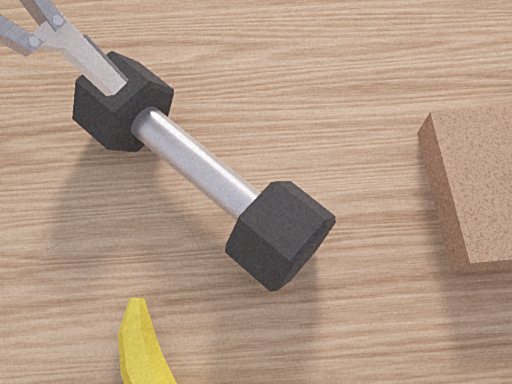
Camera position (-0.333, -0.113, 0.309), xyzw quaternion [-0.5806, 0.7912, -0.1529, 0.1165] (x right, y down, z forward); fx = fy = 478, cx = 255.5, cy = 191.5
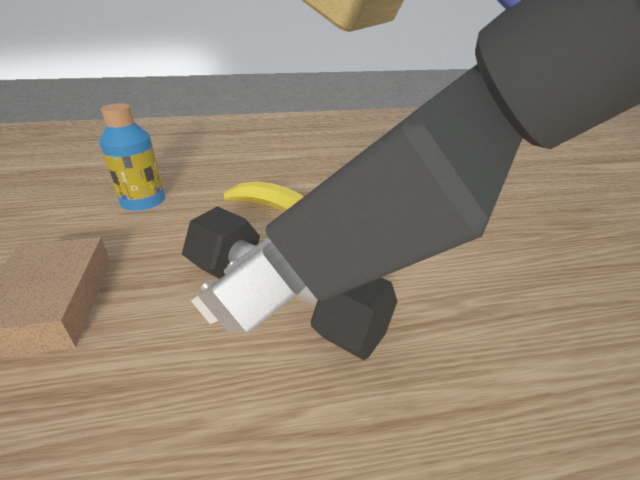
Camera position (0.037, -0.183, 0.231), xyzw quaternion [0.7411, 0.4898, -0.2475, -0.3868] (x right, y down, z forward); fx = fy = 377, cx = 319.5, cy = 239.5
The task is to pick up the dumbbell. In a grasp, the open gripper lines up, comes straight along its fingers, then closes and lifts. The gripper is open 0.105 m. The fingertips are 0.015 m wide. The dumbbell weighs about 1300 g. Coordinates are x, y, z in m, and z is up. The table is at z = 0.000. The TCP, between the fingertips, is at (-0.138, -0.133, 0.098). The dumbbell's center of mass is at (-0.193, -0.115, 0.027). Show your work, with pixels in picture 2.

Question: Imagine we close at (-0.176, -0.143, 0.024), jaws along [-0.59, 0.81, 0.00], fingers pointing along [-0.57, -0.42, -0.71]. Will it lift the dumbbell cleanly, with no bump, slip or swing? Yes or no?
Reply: Open fingertips: (206, 345) and (292, 262)
Their height above the table: 0.024 m
Way in: clear.
The fingers overlap it by 0.028 m from their tips.
Width at the pads: 0.024 m
Once gripped, the pads press on it head-on.
Weight: about 1300 g
Center of mass: (281, 274)
The pads can hold that.
Answer: Yes
